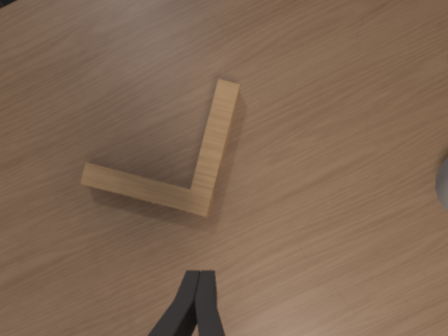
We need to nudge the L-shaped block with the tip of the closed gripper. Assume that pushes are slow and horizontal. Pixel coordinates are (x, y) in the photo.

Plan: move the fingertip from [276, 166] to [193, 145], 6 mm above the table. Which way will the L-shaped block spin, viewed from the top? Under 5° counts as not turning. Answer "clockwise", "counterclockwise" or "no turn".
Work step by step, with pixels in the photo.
In the photo, it goes mostly left.
The center of mass is at [179, 167].
The push's line passes above the center of mass.
Pushing left, above the center of mass, turns it counterclockwise.
Answer: counterclockwise
